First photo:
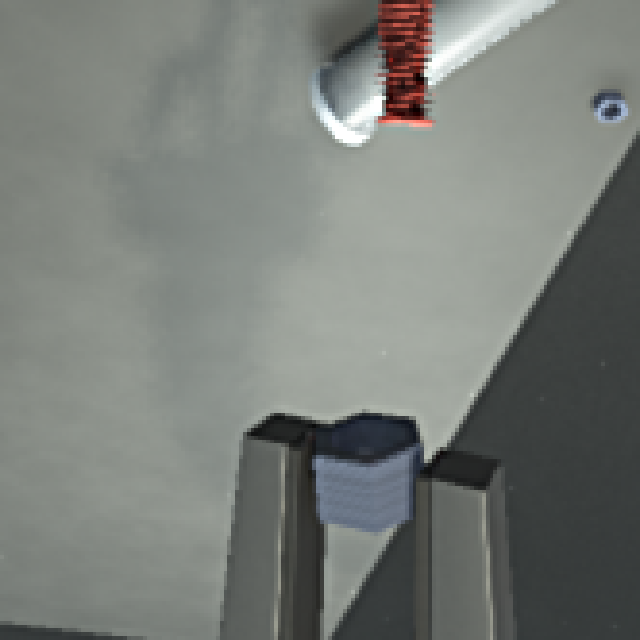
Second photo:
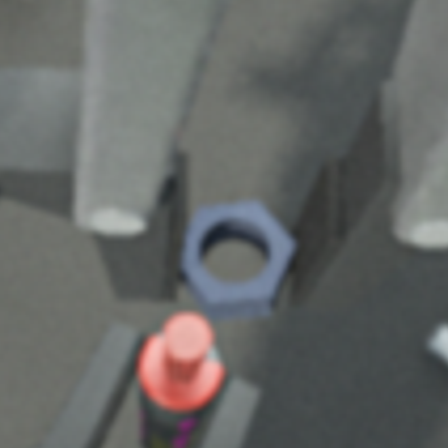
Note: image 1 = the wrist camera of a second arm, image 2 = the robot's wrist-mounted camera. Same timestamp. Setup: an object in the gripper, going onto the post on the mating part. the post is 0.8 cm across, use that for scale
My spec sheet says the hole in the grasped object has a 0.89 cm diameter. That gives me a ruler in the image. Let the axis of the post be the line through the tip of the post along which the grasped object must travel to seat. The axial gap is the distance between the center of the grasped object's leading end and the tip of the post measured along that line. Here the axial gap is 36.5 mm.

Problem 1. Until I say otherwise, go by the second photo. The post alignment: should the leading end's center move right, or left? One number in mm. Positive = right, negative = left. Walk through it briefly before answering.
Leading end at (234, 272), post at (187, 336)
Gap along the axis ≈ 36.5 mm
Pushed straight on, it lands at (212, 337)
Its miss has a component of 24.9 px right
Scale that way ≈ 5.93 px/mm
Offset = 24.9 / 5.93 = 4.2 mm
Answer: -4.2

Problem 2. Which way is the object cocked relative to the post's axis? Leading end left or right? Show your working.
Leading end at (234, 272)
10 mm back along its center line: (234, 239)
If it were straight, that would be at (243, 247)
The difference has a component of 8.4 px left
At about 8.35 px/mm, that's 8.4 / 8.35 = 1.0 mm
Its rear end leans asin(1.0 / 10) = 6° that way, so its leading end points right
Answer: Right

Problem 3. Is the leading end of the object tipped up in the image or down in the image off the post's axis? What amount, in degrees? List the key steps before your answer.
Leading end at (234, 272)
10 mm back along its center line: (234, 239)
If it were straight, that would be at (243, 247)
The difference has a component of 8.1 px up in the image
At about 7.96 px/mm, that's 8.1 / 7.96 = 1.0 mm
Its rear end leans asin(1.0 / 10) = 6° that way, so its leading end points down in the image
Answer: 6° down

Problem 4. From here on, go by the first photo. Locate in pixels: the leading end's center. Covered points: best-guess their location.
(366, 435)

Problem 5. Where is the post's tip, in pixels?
(404, 123)

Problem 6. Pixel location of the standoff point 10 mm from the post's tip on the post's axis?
(402, 205)

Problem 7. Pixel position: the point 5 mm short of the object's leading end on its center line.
(371, 481)

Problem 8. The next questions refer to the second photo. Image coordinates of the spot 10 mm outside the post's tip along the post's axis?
(191, 322)

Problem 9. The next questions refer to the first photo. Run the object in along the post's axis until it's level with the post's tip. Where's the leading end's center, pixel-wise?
(373, 121)
